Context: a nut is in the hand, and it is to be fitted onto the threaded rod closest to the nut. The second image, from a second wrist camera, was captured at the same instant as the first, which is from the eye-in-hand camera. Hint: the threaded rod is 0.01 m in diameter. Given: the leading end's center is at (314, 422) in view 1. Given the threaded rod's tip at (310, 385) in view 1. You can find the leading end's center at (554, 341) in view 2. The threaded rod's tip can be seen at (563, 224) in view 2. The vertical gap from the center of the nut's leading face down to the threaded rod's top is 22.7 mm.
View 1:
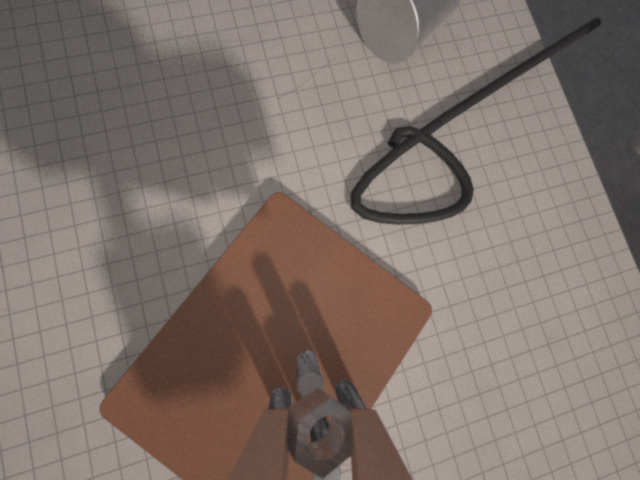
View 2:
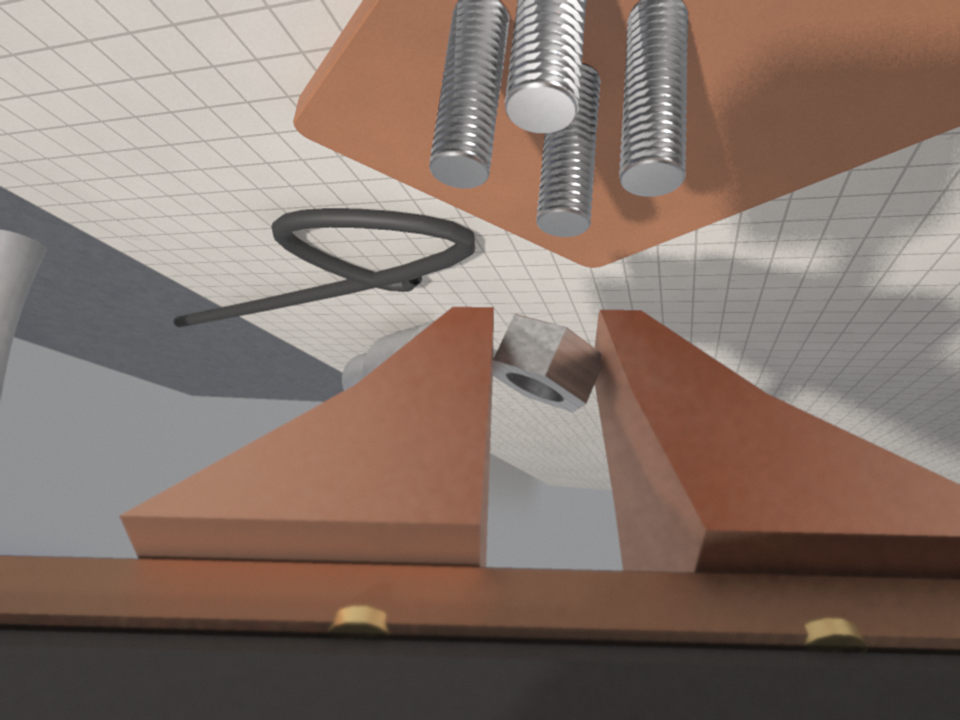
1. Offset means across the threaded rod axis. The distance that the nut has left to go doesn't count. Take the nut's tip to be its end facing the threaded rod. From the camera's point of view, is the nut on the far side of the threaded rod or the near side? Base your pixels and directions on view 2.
The near side
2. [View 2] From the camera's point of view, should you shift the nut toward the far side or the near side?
The far side
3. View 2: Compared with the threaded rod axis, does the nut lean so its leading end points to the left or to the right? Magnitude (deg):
18 degrees right
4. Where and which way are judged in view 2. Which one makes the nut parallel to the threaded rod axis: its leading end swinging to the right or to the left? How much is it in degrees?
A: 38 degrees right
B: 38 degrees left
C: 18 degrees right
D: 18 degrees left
D
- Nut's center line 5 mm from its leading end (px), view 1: (321, 431)
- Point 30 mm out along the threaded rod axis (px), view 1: (316, 429)
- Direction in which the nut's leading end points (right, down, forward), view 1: [-0.39, 0.14, 0.91]
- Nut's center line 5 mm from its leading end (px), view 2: (543, 368)
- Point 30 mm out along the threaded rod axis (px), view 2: (549, 387)
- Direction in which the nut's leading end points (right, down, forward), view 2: [0.41, -0.87, 0.25]
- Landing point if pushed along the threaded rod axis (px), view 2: (564, 219)
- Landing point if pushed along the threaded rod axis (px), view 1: (310, 390)
